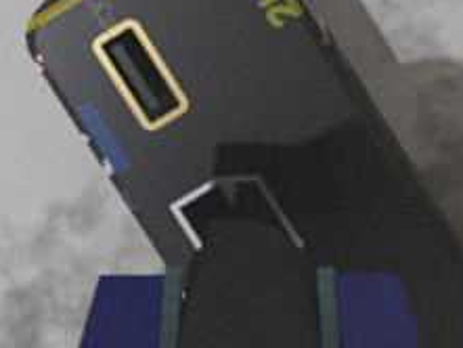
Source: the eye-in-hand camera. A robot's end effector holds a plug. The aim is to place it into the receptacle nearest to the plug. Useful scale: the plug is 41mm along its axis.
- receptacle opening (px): [241, 233]
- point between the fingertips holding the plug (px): [249, 324]
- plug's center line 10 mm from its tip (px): [249, 310]
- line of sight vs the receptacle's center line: 22.0 degrees
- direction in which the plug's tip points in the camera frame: [0.00, -0.08, 1.00]
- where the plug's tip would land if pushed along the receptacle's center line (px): [249, 244]
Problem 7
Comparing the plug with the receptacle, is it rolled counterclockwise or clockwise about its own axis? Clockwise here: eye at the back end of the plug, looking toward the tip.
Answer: clockwise
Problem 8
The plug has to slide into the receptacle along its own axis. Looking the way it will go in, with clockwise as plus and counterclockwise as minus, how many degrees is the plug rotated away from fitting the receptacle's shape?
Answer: +31.9°
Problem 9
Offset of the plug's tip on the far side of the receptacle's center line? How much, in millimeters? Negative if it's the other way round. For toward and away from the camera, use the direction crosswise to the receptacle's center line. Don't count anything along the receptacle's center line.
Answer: 1.6
